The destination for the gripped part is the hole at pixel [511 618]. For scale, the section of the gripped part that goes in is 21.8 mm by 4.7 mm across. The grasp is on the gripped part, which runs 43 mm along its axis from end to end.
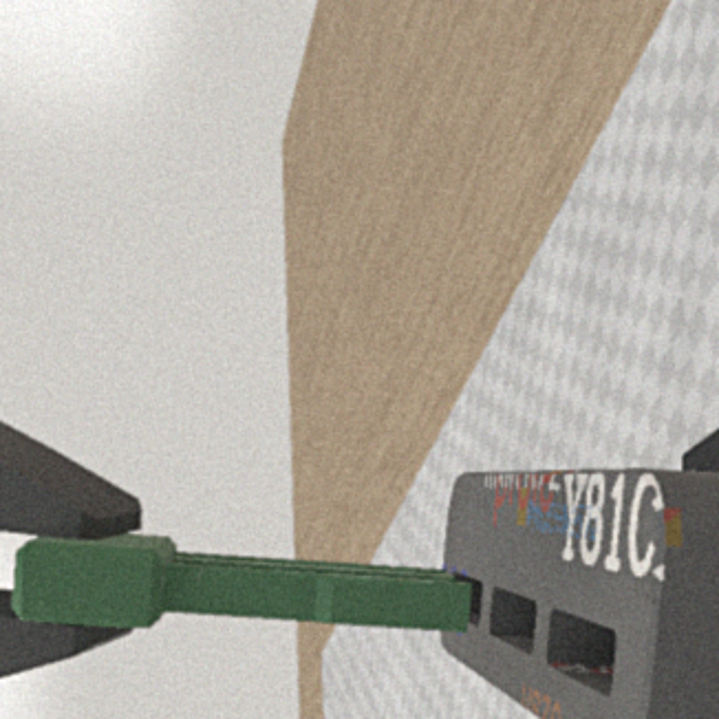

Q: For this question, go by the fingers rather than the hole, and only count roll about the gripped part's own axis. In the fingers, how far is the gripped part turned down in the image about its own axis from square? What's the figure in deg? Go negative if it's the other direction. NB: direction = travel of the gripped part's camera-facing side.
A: -4
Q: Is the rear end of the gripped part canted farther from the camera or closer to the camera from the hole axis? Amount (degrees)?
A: farther, 2°
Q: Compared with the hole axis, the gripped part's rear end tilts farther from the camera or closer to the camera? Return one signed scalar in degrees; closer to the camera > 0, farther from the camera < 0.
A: -2
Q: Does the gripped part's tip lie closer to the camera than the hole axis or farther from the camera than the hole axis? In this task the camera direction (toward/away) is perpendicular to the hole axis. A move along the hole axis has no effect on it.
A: closer
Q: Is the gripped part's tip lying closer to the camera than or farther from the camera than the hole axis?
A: closer
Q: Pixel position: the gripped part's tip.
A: (454,598)
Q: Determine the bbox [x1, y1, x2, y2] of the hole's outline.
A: [488, 584, 537, 657]
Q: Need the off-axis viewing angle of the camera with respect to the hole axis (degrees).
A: 77°
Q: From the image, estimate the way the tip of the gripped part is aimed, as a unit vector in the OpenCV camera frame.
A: [1.00, 0.07, -0.04]
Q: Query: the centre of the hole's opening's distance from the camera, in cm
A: 16.5 cm
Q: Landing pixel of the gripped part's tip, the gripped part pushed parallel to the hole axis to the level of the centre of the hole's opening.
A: (562,606)
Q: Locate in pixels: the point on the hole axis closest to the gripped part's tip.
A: (418,612)
